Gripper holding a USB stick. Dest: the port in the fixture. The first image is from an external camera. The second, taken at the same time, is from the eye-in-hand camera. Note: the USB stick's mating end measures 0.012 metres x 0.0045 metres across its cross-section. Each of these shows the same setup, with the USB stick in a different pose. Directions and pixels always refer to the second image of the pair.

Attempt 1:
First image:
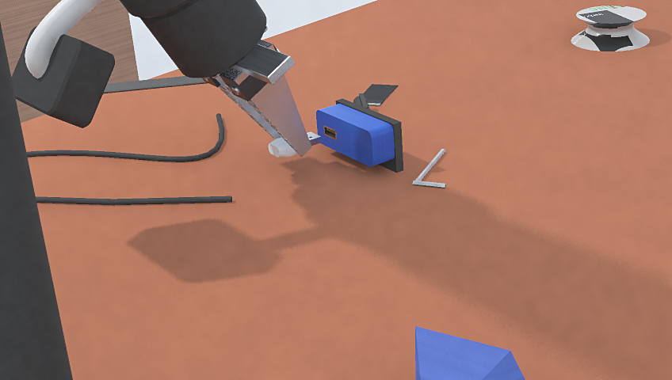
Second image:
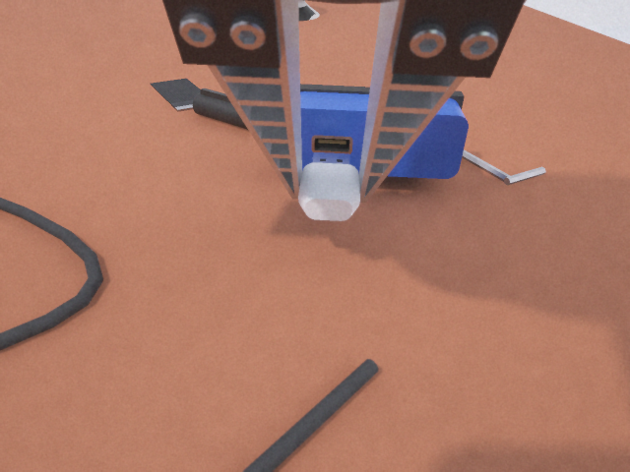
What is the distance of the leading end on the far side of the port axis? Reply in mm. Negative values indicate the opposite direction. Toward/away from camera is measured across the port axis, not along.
0.0

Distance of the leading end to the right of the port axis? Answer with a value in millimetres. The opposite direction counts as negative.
0.0

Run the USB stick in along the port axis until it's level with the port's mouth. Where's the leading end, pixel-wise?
(332, 144)

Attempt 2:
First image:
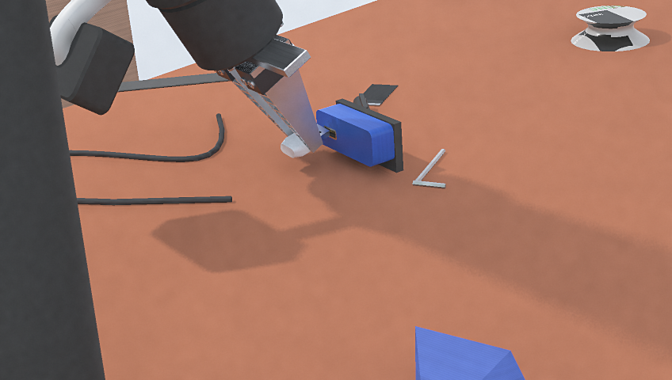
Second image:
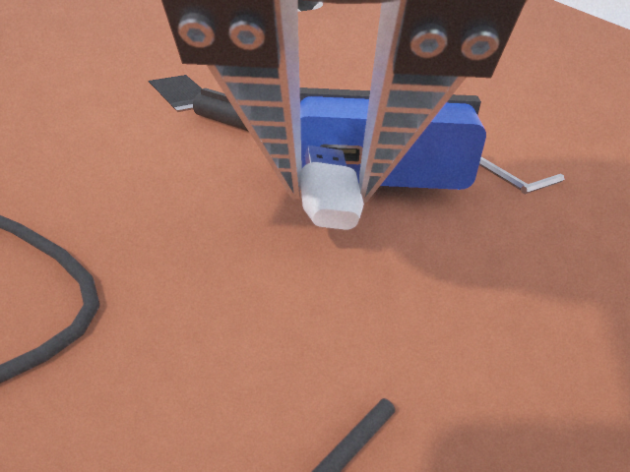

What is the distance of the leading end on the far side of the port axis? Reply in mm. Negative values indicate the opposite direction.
-0.9

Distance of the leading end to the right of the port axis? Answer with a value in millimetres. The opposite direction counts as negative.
-5.6

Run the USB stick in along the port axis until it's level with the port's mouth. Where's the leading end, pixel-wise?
(324, 151)

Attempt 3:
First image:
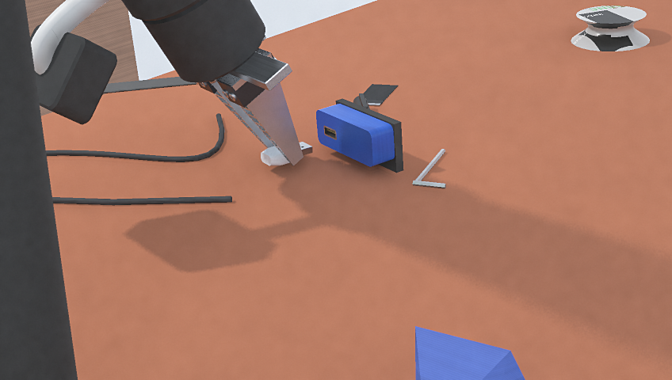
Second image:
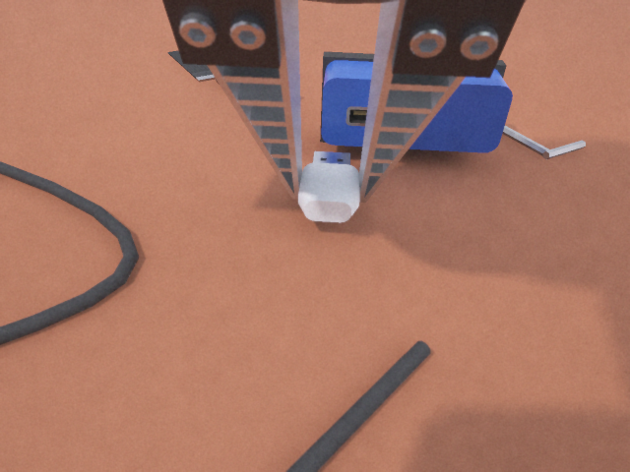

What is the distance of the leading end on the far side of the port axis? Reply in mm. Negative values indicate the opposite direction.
9.3

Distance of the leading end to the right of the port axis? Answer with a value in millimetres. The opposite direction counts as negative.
-11.8

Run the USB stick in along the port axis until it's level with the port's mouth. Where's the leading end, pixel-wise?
(333, 142)

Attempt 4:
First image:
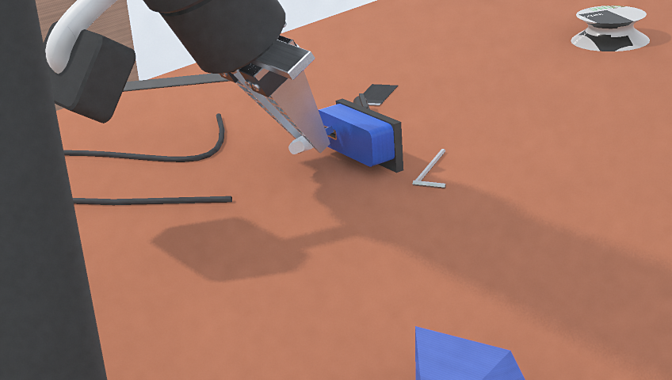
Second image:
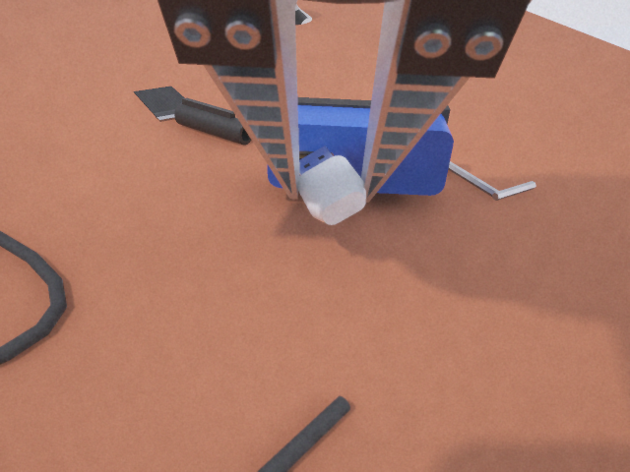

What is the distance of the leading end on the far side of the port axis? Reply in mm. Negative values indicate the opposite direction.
-1.7

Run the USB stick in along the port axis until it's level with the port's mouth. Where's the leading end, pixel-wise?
(312, 155)
